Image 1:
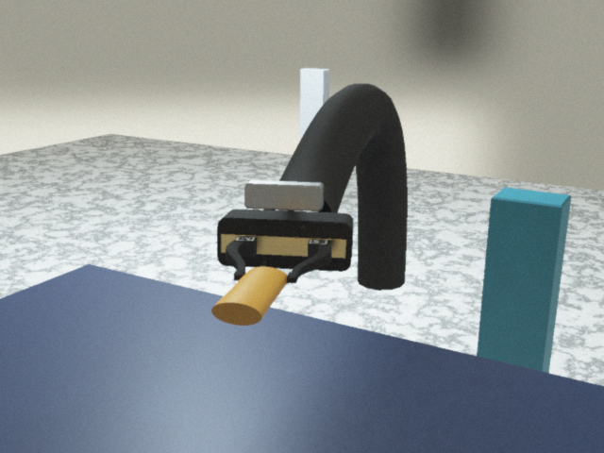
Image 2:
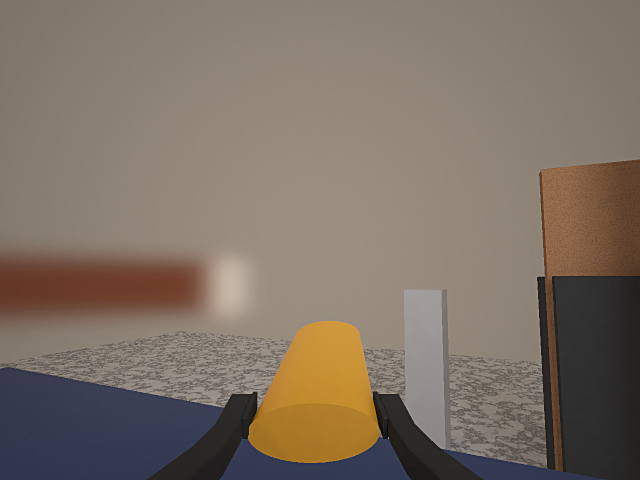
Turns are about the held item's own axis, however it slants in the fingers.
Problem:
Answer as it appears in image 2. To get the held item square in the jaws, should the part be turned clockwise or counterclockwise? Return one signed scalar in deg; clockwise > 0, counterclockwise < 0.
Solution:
+3.8
